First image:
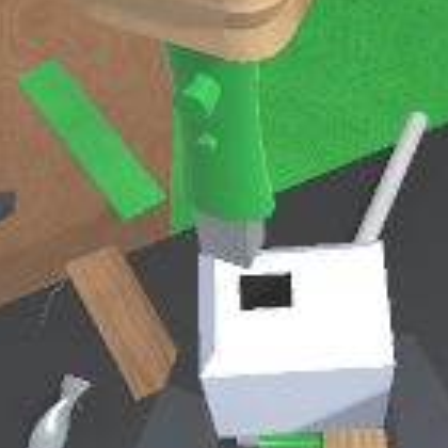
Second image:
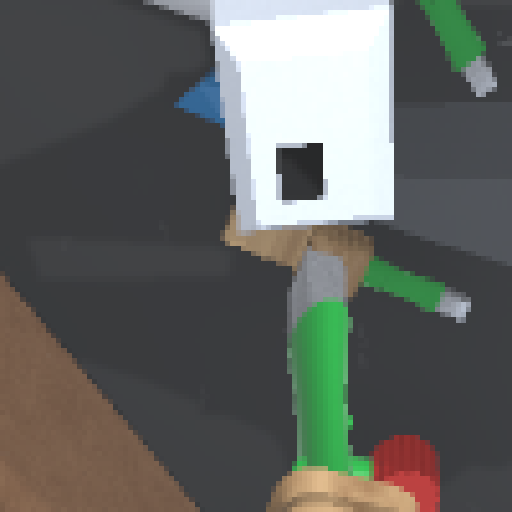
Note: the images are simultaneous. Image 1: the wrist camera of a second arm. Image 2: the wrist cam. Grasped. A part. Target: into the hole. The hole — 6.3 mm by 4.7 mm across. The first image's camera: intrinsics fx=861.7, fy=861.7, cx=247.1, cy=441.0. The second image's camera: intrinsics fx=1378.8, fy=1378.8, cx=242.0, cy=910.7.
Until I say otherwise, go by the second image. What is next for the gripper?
Twist the part 25° counterclockwise, as seen from its back end. Move the part 1.4 mm left and 2.7 mm closer to the camera. Then guide it straight in.
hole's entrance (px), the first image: (265, 291)
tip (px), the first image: (233, 247)
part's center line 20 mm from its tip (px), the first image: (217, 116)
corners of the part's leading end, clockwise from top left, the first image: (216, 224), (264, 240), (250, 271), (201, 254)
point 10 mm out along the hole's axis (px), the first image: (260, 243)
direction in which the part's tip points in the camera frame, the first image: [0.05, 0.33, 0.94]
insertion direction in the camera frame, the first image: [0.08, 0.35, 0.93]
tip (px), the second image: (315, 274)
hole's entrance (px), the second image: (300, 173)
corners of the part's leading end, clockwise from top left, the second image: (307, 246), (343, 257), (324, 301), (288, 291)
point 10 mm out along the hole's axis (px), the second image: (301, 242)
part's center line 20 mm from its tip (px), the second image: (321, 420)
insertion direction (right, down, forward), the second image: [0.01, -0.91, 0.42]
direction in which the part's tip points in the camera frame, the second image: [0.00, -0.89, 0.45]
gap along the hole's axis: 11.4 mm
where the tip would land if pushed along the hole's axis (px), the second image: (314, 196)
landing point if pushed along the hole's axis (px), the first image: (242, 302)
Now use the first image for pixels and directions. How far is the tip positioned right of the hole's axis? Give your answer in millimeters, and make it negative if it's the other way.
-2.9
